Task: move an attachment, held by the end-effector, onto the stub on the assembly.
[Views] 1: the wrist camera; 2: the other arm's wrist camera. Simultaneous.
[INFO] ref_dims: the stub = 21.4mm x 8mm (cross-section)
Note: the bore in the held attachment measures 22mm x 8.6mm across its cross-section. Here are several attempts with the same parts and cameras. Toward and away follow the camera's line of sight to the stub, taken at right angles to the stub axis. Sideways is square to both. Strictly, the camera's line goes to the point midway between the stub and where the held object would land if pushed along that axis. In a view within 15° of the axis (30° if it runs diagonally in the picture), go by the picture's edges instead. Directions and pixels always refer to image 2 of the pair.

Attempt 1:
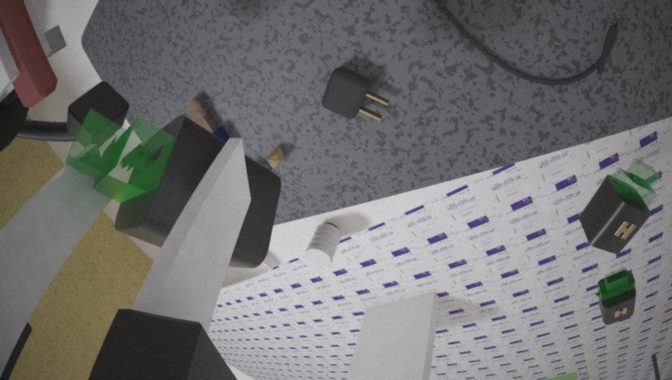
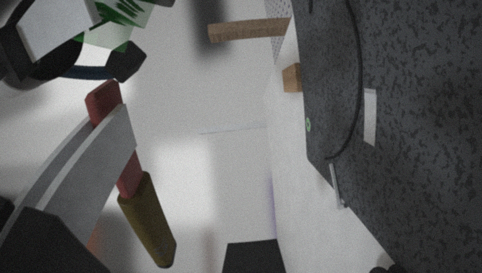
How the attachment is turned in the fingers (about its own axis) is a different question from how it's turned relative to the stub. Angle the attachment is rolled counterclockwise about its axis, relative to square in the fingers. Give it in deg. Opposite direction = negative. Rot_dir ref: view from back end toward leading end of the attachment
7.9

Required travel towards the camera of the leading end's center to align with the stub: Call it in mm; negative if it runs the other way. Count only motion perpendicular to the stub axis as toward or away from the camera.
0.2
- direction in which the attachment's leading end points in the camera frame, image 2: [-0.36, 0.91, 0.20]
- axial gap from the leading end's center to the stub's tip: 16.6 mm

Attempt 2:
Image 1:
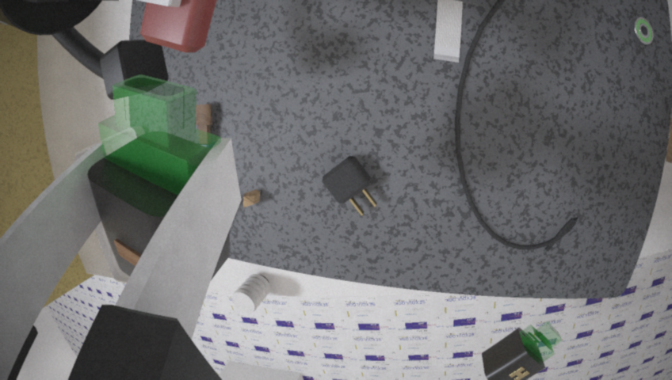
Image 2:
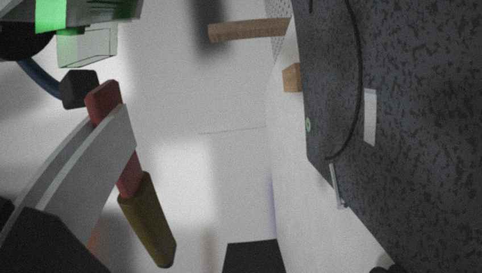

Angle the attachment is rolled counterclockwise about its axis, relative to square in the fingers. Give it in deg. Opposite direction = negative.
16.4

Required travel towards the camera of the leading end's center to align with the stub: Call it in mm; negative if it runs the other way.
-4.4
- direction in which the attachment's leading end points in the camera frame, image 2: [-0.14, 0.87, 0.47]
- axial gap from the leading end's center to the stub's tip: 12.7 mm
